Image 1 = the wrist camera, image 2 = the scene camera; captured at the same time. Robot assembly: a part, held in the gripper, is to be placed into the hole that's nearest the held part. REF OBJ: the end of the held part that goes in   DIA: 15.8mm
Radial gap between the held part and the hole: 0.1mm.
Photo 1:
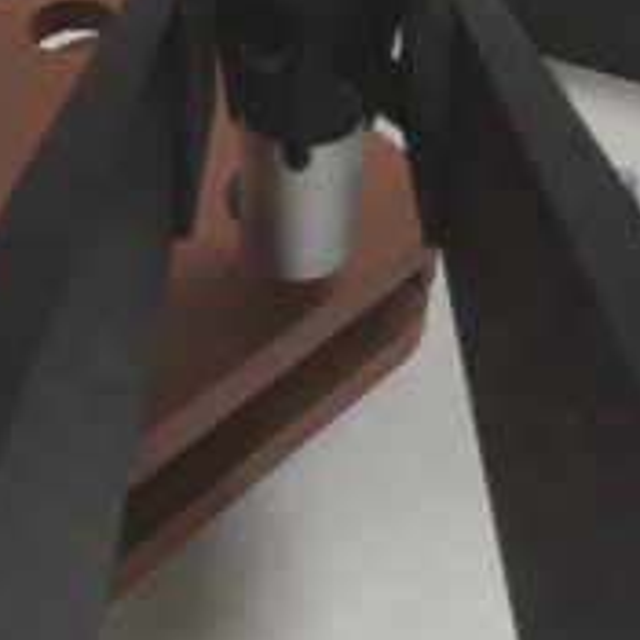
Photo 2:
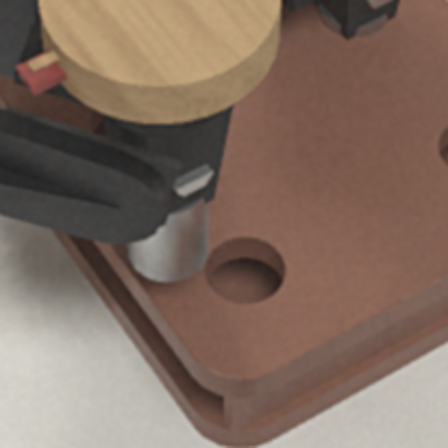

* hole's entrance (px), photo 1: [277, 195]
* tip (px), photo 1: [296, 236]
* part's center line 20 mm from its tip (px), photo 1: [301, 122]
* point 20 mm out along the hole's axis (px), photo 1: [280, 90]
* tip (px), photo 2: [168, 250]
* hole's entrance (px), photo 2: [245, 270]
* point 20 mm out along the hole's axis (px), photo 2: [246, 211]
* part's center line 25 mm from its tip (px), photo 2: [166, 174]
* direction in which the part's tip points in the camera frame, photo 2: [0.01, 0.62, 0.78]
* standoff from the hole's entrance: 7.1 mm
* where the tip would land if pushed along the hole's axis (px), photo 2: [169, 270]
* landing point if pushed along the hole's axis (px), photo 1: [295, 273]

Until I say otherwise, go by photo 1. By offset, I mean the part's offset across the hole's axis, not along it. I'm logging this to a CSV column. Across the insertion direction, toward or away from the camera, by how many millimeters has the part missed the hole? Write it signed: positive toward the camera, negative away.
14.7

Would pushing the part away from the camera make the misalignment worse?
No

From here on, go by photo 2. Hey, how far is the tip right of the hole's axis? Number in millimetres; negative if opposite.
-15.0
